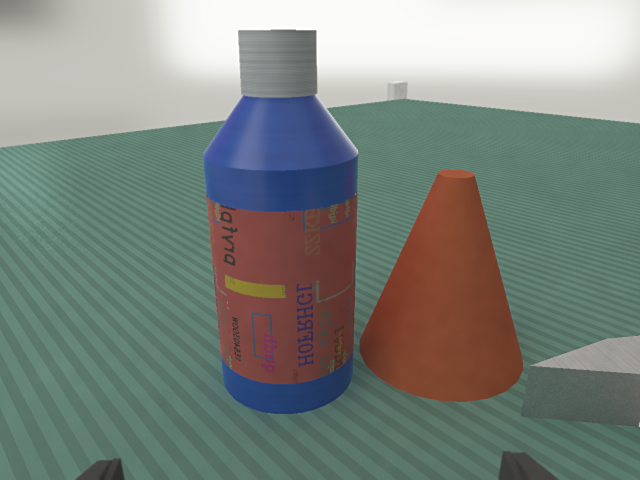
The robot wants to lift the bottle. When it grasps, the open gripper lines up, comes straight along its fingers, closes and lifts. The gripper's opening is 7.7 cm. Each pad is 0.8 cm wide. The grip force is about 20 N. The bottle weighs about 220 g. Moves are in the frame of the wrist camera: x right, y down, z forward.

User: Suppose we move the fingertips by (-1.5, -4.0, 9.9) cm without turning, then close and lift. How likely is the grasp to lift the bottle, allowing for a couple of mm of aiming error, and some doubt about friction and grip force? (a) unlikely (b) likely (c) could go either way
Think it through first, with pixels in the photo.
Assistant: Open fingertips: (182, 258) and (374, 256)
Their height above the table: 6.0 cm
Way in: clear.
The fingers overlap it by 2.2 cm from their tips.
Width at the pads: 5.6 cm
Once gripped, the pads press on it about 15° from head-on.
Weight: about 220 g
Center of mass: (284, 250)
The pads can hold that.
Answer: b

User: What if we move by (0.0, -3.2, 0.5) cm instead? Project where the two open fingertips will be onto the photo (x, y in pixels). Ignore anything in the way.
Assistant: (132, 309) and (491, 304)

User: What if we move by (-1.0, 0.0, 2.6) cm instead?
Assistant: (124, 423) and (426, 417)
